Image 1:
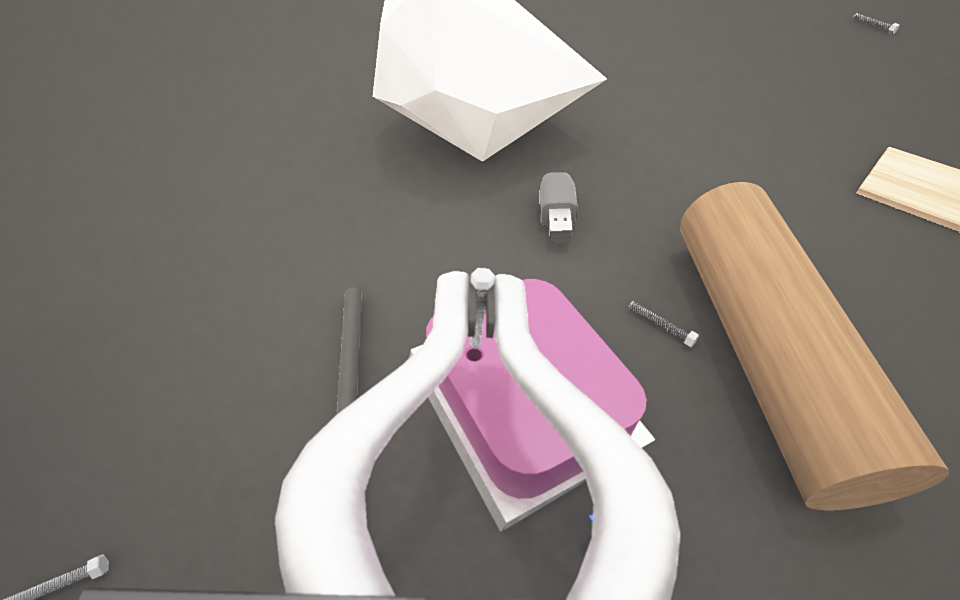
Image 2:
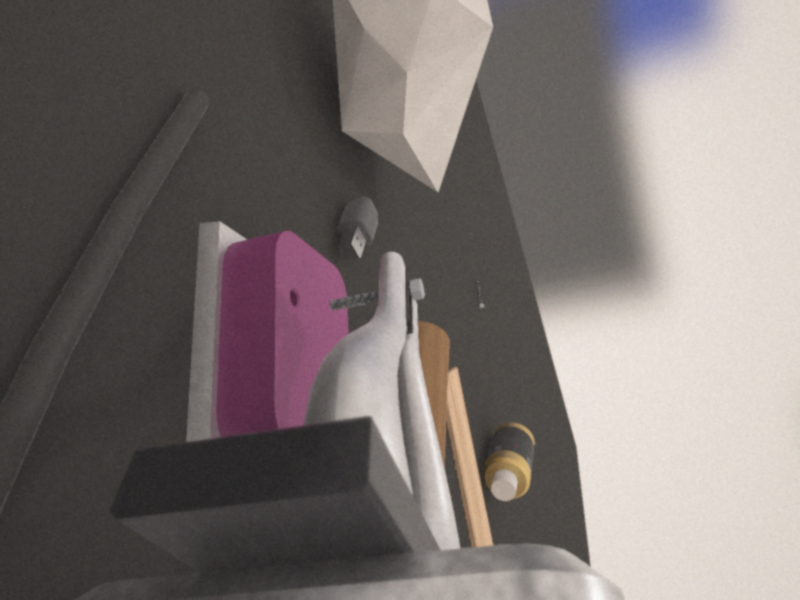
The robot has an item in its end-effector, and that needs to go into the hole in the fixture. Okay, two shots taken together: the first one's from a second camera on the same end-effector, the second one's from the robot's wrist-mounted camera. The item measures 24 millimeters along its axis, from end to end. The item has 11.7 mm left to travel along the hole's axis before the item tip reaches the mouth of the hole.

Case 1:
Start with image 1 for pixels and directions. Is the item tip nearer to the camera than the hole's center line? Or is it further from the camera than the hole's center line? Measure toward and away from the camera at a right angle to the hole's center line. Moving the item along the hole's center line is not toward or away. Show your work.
Image 1: leading end at (475, 343), hole at (474, 353)
Image 2: leading end at (331, 305), hole at (295, 298)
Let g be the gap along the axis, d the offset away from image 1's camera, and s the offset to the right in image 1
s ≈ 0.2 mm
In image 1 it looks 2.6 mm out along the axis: 0.59 g + 0.81 d = 2.6
In image 2 it looks 8.6 mm out along the axis: 0.89 g + 0.36 d + 0.29 s = 8.6
Solving: g = 11.8 mm, d = -5.4 mm
So: Nearer
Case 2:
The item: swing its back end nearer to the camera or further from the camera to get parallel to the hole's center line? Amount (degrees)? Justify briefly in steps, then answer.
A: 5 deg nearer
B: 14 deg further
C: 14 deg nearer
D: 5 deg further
Leading end at (475, 343)
20 mm back along its center line: (481, 286)
If it were straight, that would be at (477, 291)
The difference has a component of 5.4 px further from the camera
At about 3.12 px/mm, that's 5.4 / 3.12 = 1.7 mm
Its back end leans asin(1.7 / 20) = 5° that way, so its leading end points nearer to the camera
So: A
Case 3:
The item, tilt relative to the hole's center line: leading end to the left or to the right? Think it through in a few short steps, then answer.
Leading end at (475, 343)
20 mm back along its center line: (481, 286)
If it were straight, that would be at (477, 291)
The difference has a component of 4.6 px to the right
At about 4.28 px/mm, that's 4.6 / 4.28 = 1.1 mm
Its back end leans asin(1.1 / 20) = 3° that way, so its leading end points to the left
So: Left
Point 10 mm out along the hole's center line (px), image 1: (475, 331)
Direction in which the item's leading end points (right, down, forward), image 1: [-0.08, 0.72, 0.69]
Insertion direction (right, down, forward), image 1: [-0.03, 0.66, 0.75]
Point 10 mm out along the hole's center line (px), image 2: (328, 292)
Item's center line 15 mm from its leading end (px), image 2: (387, 294)
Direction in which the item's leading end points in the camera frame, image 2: [-0.97, 0.18, 0.17]
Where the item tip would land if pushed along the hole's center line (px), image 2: (290, 312)
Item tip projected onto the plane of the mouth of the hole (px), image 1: (474, 369)
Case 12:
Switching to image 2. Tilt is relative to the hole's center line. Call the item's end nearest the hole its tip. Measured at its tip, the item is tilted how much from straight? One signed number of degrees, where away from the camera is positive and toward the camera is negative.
-6°
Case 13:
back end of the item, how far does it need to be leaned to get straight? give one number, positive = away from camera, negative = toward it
-6°
